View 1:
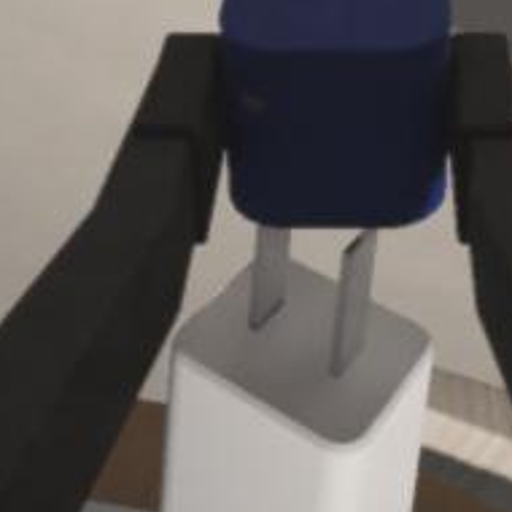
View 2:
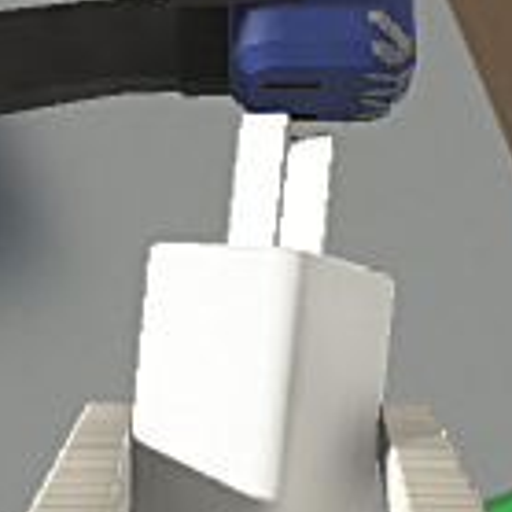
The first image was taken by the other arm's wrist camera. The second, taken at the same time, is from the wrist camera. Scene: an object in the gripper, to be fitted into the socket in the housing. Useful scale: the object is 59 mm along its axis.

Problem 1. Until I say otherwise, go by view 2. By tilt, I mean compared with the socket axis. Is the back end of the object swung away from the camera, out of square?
Yes

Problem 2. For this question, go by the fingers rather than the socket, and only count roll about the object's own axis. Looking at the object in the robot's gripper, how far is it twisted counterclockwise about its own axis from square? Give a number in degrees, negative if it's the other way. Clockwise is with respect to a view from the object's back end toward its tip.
30.7

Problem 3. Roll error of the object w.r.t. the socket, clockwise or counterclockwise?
Counterclockwise

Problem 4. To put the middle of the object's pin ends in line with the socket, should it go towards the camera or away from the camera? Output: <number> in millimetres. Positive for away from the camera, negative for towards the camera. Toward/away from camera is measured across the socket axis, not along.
-0.2

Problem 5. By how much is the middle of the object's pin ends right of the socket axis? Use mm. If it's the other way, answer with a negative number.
0.0
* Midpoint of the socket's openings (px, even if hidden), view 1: (319, 195)
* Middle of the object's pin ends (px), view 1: (318, 216)
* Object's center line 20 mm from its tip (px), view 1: (304, 348)
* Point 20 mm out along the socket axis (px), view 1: (321, 318)
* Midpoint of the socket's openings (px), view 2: (290, 101)
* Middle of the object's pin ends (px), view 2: (291, 125)
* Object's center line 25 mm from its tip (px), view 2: (272, 309)
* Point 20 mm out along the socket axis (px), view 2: (291, 245)
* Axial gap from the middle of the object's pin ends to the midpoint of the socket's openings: 3.3 mm
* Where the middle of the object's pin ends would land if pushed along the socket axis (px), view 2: (291, 102)
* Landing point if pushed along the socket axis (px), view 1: (317, 195)
